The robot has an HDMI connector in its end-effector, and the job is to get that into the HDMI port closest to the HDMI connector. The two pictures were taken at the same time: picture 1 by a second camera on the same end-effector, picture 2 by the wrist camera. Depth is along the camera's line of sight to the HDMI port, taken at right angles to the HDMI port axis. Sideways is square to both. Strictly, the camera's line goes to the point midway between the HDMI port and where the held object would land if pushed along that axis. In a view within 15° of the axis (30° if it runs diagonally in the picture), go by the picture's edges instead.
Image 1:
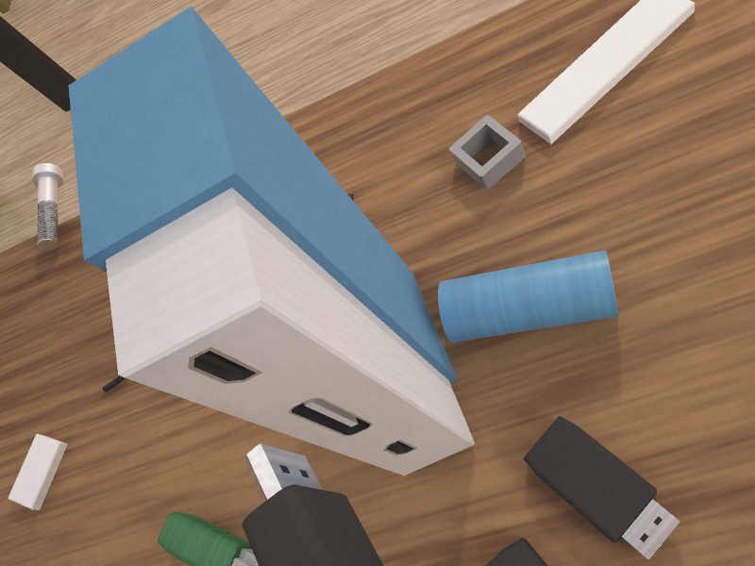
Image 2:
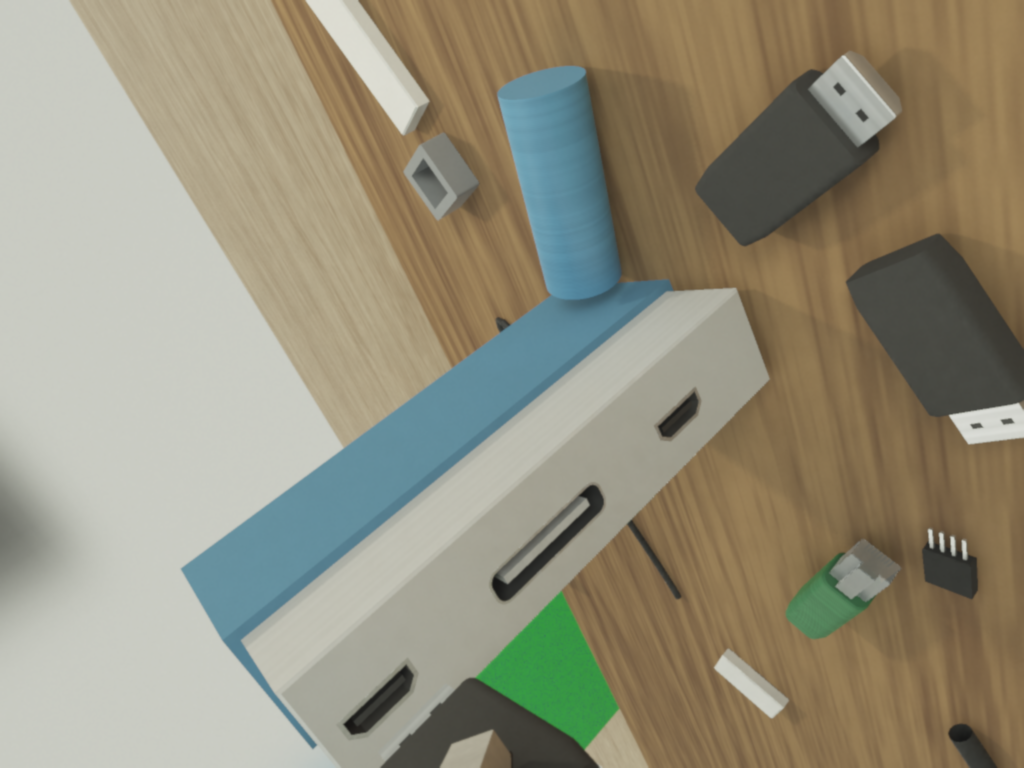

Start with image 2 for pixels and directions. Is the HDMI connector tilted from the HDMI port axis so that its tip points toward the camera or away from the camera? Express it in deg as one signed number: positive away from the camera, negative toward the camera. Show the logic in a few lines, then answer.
If it were straight, the HDMI connector would be seen about 39° from end-on
It's seen about 27° from end-on
Its back end leans 39 - 27 = 12° toward the camera, so its tip points away from the camera
So: 12
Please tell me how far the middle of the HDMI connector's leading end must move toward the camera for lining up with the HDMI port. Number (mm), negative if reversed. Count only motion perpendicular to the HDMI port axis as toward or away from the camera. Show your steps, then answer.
Image 2: tip at (420, 726), HDMI port at (382, 702)
Image 1: tip at (272, 457), HDMI port at (222, 368)
Let g be the gap along the axis, d the offset away from image 2's camera, and s the offset to the right in image 2
s ≈ 1.8 mm
In image 2 it looks 6.9 mm out along the axis: 0.59 g + 0.81 d - 0.01 s = 6.9
In image 1 it looks 15.7 mm out along the axis: 0.89 g + 0.26 d + 0.37 s = 15.7
Solving: g = 18.3 mm, d = -4.8 mm
So: -4.8
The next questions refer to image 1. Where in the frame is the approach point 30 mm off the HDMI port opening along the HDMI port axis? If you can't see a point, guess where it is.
(259, 543)
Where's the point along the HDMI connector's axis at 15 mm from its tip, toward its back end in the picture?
(313, 542)
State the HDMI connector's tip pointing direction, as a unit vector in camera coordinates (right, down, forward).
[-0.49, -0.69, 0.52]
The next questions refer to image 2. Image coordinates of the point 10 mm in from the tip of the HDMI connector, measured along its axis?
(443, 747)
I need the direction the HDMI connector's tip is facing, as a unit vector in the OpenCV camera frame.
[-0.45, 0.13, 0.88]
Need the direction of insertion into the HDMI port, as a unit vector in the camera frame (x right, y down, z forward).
[-0.56, -0.06, 0.83]
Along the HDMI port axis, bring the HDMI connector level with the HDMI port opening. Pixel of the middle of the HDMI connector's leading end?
(375, 679)
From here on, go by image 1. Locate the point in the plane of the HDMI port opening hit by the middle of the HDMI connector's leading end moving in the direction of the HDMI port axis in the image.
(249, 359)
